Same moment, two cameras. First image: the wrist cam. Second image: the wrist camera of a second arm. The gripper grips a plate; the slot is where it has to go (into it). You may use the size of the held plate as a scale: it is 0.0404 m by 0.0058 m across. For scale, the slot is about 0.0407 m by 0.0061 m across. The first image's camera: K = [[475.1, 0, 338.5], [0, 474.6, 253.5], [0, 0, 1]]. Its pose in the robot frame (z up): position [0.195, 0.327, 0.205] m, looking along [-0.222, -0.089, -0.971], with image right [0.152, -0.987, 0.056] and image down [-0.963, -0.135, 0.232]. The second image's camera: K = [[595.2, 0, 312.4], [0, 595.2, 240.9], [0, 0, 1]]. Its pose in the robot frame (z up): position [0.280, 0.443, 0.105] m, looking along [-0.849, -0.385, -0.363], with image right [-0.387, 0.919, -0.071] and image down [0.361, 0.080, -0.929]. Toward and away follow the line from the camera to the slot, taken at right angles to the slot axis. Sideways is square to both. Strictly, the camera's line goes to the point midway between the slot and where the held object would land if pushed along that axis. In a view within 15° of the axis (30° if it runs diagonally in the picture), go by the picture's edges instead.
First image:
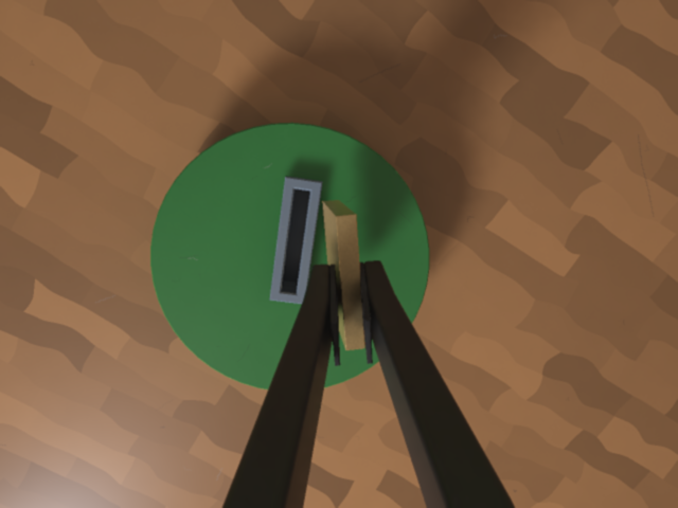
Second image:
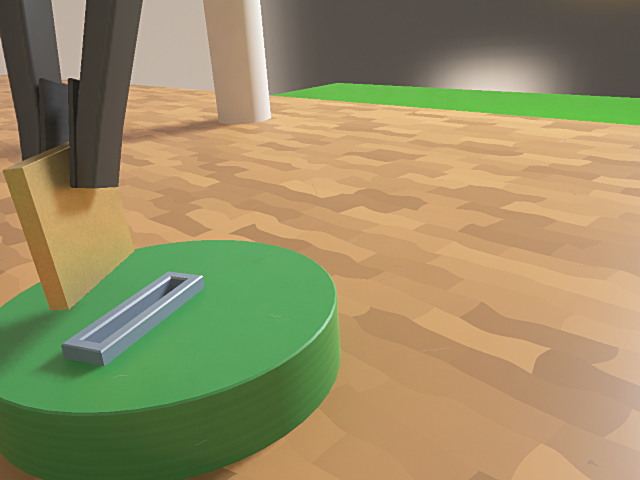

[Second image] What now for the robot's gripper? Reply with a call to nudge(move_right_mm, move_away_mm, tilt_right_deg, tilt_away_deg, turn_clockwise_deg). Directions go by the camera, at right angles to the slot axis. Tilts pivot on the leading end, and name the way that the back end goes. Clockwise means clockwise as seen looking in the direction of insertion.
nudge(10.1, -11.3, 4, -1, 13)
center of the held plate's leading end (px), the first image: (334, 254)
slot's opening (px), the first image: (295, 242)
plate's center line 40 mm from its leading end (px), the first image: (350, 284)
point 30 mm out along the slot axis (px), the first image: (292, 262)
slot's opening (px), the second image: (138, 306)
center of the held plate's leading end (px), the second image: (96, 278)
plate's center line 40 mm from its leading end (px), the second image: (57, 149)
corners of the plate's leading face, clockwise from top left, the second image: (50, 311), (118, 252), (134, 251), (69, 310)
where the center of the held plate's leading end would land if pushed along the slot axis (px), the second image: (101, 298)
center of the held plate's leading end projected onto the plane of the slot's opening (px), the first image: (334, 250)
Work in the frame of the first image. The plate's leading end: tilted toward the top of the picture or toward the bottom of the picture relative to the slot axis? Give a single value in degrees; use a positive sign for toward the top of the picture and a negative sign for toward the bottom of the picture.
-1
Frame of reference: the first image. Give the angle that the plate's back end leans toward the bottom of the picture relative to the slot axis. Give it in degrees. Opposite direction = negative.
-1
